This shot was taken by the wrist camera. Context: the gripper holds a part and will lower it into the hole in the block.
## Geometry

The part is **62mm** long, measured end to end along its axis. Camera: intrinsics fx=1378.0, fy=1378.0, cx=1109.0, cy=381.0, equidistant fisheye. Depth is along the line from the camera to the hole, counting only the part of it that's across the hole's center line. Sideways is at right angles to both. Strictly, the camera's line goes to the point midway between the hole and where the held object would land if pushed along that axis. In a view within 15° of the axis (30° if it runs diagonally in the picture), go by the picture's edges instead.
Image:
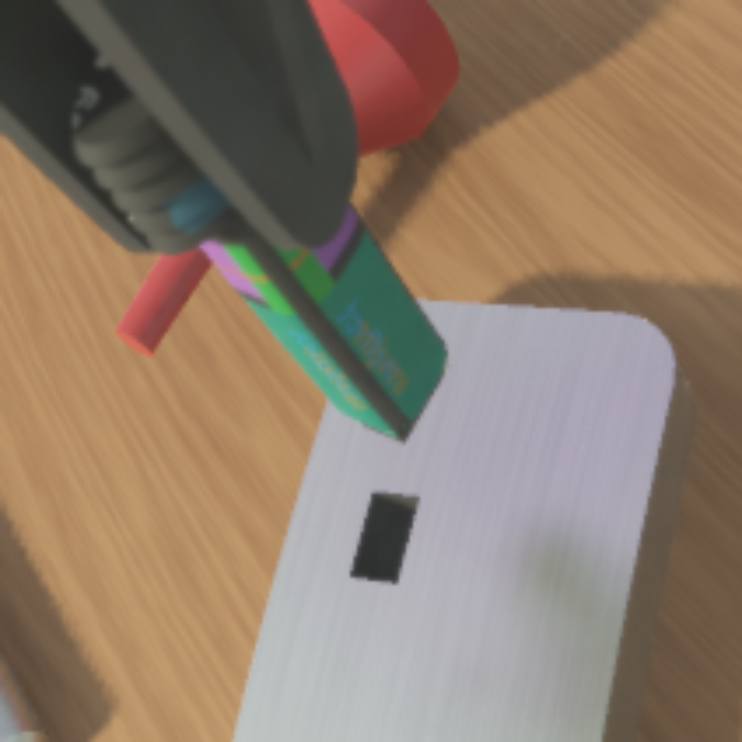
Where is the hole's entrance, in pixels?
(384,536)

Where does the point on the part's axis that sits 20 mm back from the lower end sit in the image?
(339,308)

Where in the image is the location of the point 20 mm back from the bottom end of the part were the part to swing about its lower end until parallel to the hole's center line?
(339,308)

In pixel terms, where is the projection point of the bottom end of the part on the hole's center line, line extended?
(301,453)

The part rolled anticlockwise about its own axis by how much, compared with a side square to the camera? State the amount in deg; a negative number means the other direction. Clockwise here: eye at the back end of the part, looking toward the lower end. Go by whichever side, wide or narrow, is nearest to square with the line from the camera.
+24

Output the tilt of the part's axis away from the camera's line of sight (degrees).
37°

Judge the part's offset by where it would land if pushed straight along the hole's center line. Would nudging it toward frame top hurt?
Yes

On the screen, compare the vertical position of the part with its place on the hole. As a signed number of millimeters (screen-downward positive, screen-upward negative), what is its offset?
-14.2 mm

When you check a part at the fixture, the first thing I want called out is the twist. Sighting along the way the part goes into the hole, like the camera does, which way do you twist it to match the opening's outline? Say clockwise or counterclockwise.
counterclockwise

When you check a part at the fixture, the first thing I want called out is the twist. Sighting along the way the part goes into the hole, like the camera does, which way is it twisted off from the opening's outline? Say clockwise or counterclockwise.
clockwise

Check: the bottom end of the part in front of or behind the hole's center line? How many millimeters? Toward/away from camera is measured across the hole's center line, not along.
in front, 5.3 mm

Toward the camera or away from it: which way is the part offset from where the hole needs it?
Toward

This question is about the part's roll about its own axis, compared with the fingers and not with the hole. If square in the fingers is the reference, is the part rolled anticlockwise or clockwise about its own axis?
clockwise

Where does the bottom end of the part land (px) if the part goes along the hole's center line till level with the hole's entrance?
(480,487)

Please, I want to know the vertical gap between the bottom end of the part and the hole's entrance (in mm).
25.2 mm

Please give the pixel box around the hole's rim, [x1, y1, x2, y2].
[348, 490, 420, 584]

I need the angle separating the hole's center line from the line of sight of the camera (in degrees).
34°

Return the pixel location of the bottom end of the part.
(408,397)

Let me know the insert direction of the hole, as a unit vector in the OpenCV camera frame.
[-0.05, 0.48, 0.88]
